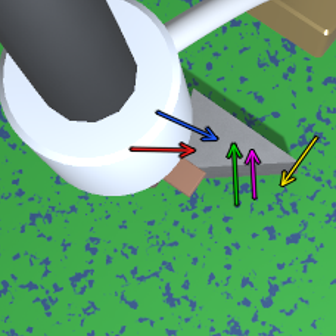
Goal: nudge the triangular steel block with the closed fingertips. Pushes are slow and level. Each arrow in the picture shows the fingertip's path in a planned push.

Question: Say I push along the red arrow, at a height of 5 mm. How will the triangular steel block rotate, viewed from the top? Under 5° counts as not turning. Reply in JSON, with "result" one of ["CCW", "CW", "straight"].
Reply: {"result": "straight"}
